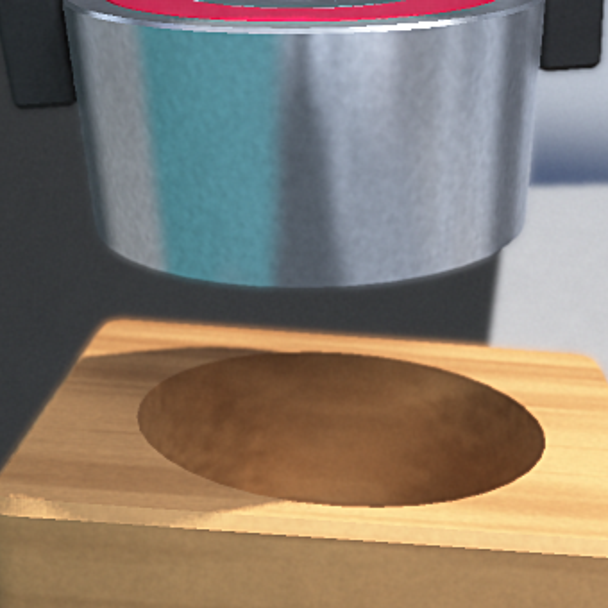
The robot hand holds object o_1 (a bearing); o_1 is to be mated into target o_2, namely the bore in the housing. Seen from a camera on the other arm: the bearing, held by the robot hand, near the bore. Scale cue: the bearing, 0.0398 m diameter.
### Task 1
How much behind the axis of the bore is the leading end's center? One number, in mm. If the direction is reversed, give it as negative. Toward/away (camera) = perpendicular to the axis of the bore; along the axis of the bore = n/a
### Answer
2.8
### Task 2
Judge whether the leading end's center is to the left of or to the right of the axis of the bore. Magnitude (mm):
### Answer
left, 4.1 mm
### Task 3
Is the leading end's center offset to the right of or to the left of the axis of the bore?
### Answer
left
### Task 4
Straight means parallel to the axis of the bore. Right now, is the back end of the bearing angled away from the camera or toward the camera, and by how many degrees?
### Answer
Toward the camera, 4.8 degrees
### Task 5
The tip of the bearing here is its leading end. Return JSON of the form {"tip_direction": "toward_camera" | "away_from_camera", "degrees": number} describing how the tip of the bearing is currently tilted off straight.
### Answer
{"tip_direction": "away_from_camera", "degrees": 4.8}
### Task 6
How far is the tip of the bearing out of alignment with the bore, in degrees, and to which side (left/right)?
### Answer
4.3 degrees, right
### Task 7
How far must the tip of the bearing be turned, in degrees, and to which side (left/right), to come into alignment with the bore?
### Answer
4.3 degrees, left
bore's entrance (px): (343, 418)
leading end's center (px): (311, 211)
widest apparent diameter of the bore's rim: 409 px
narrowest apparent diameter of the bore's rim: 153 px
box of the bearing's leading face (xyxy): [95, 155, 526, 287]
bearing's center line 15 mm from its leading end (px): (306, 31)
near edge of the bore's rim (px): (342, 506)
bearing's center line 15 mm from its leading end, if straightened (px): (320, 29)
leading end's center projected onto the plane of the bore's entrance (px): (303, 405)
